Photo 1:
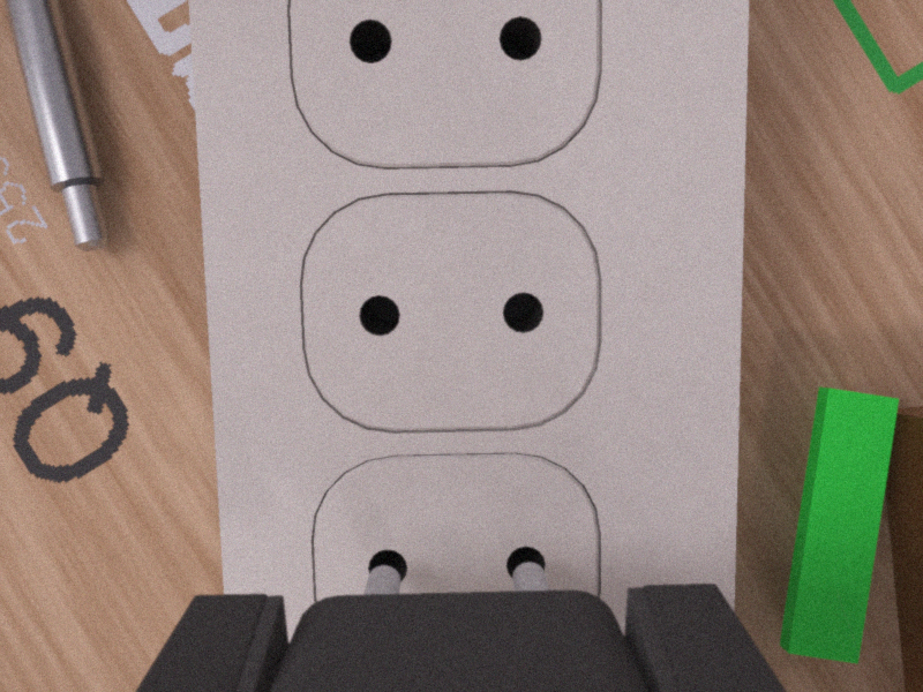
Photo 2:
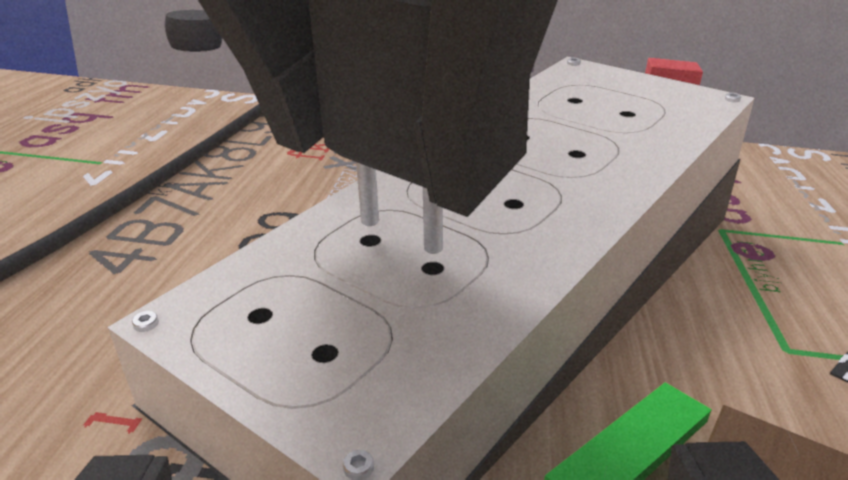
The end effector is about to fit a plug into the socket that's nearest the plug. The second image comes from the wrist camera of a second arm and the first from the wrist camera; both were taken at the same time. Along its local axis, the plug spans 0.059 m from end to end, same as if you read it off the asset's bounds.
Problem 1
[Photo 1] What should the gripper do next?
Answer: It's lined up and straight, so guide it straight in.
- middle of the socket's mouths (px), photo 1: (456, 566)
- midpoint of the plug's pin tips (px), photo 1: (456, 578)
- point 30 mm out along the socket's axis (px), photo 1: (457, 683)
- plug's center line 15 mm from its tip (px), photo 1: (457, 632)
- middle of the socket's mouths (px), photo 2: (400, 254)
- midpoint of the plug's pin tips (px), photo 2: (400, 235)
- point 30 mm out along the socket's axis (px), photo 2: (395, 138)
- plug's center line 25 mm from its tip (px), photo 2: (396, 137)
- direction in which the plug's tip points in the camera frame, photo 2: [0.02, 0.82, 0.57]
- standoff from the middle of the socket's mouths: 4.9 mm
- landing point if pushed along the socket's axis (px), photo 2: (401, 253)
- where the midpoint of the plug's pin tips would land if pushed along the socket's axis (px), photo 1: (456, 563)

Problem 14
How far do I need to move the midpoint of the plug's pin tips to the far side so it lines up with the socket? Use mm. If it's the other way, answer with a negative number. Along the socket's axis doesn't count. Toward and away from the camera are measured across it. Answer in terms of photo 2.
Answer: -0.3

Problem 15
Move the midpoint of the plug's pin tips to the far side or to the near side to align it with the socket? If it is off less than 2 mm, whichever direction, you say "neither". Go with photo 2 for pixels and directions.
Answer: neither
